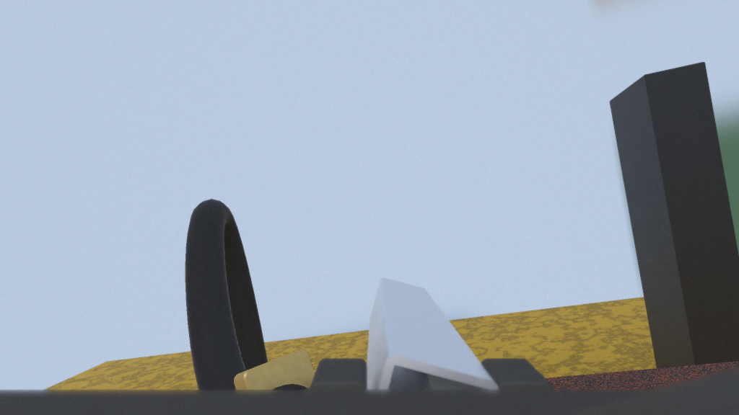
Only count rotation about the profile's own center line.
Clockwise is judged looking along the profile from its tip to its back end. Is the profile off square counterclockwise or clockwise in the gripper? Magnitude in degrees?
15° counterclockwise
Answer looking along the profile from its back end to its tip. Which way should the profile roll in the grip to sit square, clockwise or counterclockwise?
counterclockwise
